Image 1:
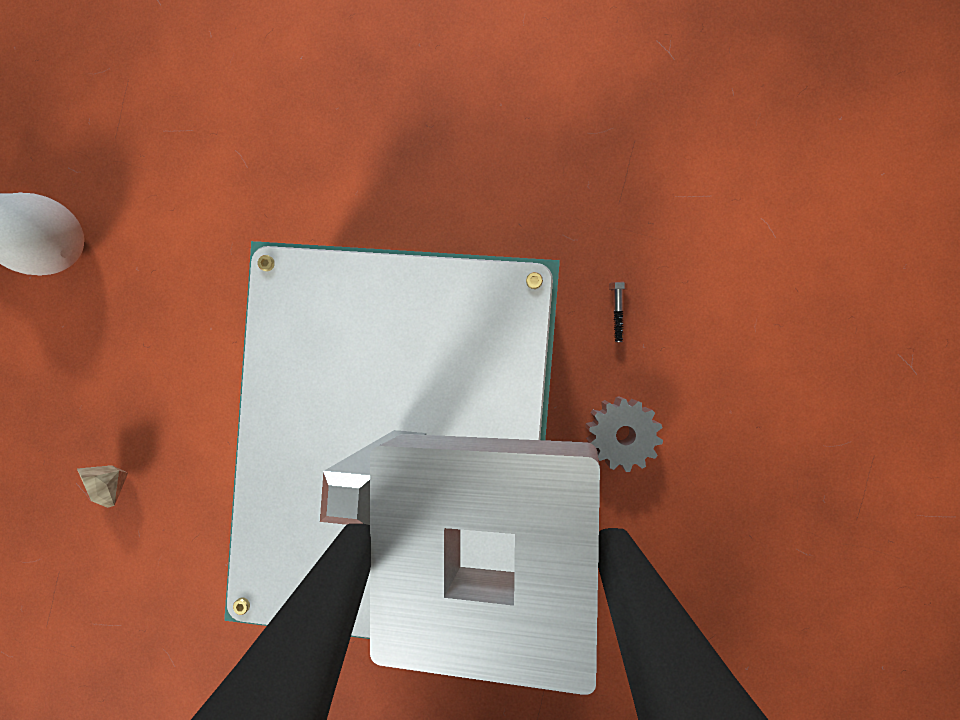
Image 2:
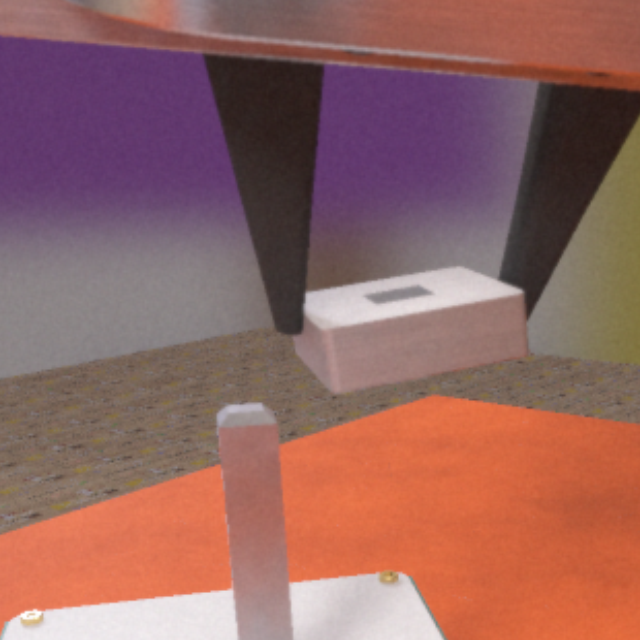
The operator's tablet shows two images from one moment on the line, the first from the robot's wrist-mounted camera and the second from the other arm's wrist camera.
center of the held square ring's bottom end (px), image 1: [491, 538]
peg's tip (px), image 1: [342, 502]
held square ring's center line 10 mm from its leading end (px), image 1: [479, 564]
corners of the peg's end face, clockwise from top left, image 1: [328, 484], [359, 488], [356, 519], [326, 515]
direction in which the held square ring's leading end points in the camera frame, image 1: [0.20, -0.04, 0.98]
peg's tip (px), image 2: [245, 407]
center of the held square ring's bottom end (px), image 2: [406, 354]
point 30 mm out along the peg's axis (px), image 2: [230, 230]
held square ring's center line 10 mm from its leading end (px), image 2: [398, 298]
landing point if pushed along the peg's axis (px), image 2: [407, 397]
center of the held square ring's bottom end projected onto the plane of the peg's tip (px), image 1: [493, 523]
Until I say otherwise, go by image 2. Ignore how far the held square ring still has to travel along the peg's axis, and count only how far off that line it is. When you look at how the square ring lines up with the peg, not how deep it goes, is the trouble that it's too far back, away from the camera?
Yes
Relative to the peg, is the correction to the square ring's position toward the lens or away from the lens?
Toward the lens
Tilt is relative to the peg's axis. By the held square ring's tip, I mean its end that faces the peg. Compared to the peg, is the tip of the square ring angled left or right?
Right.
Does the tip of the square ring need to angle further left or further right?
Further left
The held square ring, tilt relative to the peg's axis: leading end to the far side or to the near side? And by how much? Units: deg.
far side, 3 deg
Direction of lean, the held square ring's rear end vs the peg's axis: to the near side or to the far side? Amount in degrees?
near side, 3 deg
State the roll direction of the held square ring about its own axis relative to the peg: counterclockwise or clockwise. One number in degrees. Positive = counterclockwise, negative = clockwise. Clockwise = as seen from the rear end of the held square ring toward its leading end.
4
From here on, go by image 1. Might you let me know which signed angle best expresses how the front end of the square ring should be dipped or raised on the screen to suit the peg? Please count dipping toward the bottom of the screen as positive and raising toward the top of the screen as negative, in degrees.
+2°
